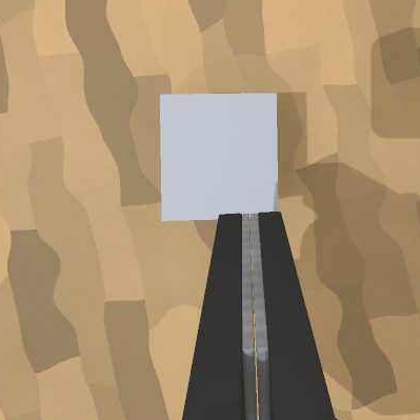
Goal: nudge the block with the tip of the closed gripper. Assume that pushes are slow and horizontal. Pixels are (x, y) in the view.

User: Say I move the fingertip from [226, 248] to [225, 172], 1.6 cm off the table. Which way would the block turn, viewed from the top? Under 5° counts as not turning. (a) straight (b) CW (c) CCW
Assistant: a
